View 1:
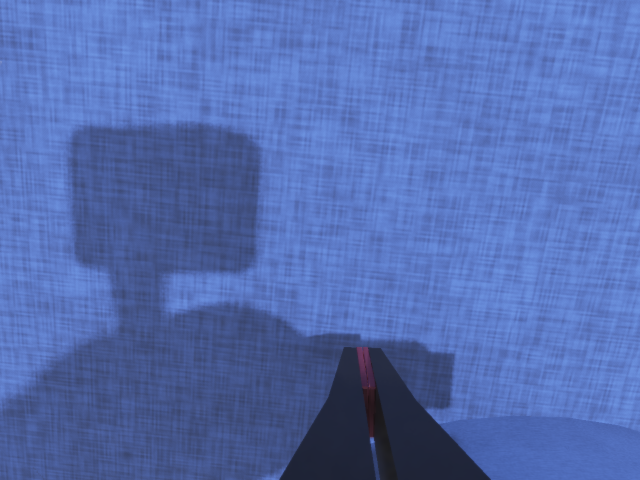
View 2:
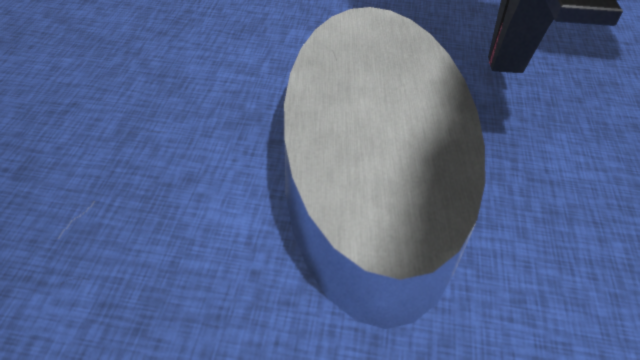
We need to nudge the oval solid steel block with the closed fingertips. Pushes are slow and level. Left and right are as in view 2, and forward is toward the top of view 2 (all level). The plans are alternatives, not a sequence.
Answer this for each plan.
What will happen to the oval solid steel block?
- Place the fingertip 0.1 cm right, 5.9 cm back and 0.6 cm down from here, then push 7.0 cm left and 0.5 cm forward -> It slides along with almost no turn.
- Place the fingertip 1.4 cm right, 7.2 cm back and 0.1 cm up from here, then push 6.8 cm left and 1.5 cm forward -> It slides along with almost no turn.
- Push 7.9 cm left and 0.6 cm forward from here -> It slides, and turns counterclockwise by about 30° (seen from above).
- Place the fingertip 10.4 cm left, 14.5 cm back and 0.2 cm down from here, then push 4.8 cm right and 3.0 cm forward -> It slides, and turns counterclockwise by about 20° (seen from above).
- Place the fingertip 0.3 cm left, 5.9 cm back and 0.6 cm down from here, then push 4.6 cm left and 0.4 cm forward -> It slides along with almost no turn.
